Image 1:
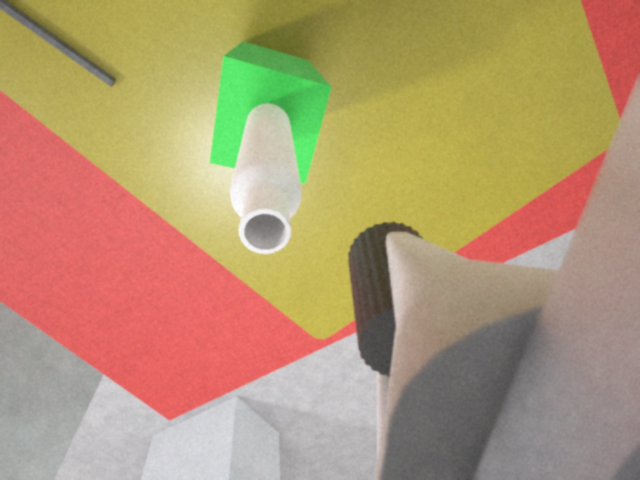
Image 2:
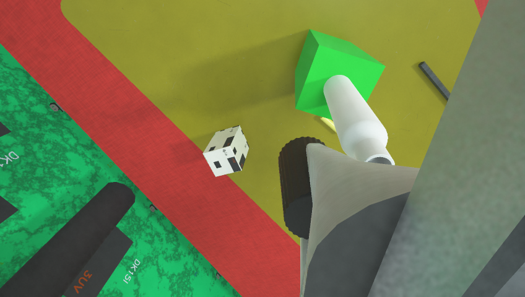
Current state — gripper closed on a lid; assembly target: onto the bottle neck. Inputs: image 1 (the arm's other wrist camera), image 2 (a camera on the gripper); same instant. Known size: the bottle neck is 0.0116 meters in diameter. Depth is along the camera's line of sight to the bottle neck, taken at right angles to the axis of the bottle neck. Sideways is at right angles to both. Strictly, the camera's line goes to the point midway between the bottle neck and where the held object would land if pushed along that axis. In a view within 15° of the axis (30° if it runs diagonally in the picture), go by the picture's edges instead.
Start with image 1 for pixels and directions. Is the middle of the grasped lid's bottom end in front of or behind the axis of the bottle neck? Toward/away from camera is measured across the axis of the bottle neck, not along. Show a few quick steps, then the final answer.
Image 1: leading end at [386, 256], bottle neck at [265, 232]
Image 2: leading end at [303, 159], bottle neck at [377, 167]
Let g be the gap along the axis, d the offset away from image 1's camera, and s the offset to the right in image 1
s ≈ 25.6 mm
In image 1 it looks 4.5 mm out along the axis: 0.49 g + 0.83 d - 0.27 s = 4.5
In image 2 it looks -11.9 mm out along the axis: 0.63 g - 0.73 d - 0.28 s = -11.9
Solving: g = 5.0 mm, d = 10.8 mm
Final answer: Behind
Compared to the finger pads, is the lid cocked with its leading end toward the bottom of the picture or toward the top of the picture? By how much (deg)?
Hard to tell from this view: somewhere between 11 degrees up and 18 degrees down. A closer look or another angle would help.
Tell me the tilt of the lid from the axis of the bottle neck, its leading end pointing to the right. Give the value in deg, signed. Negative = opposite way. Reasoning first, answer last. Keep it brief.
Leading end at [386, 256]
10 mm back along its center line: [394, 282]
If it were straight, that would be at [399, 282]
The difference has a component of 5.3 px to the left
At about 4.88 px/mm, that's 5.3 / 4.88 = 1.1 mm
Its back end leans asin(1.1 / 10) = 6° that way, so its leading end points to the right
Final answer: 6
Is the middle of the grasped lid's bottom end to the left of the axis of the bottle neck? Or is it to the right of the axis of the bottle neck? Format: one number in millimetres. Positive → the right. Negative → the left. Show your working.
Leading end at [386, 256], bottle neck at [265, 232]
Gap along the axis ≈ 5.0 mm
Pushed straight on, it lands at [381, 244]
Its miss has a component of 109.8 px to the right
Scale that way ≈ 4.29 px/mm
Offset = 109.8 / 4.29 = 25.6 mm
Final answer: 25.6
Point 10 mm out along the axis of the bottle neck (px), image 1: [264, 256]
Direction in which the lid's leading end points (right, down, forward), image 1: [0.00, -0.51, 0.86]
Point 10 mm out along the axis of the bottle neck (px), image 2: [386, 185]
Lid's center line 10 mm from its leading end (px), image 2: [308, 176]
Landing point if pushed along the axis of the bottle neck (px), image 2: [303, 151]
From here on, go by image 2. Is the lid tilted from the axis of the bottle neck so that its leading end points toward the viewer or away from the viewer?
Toward
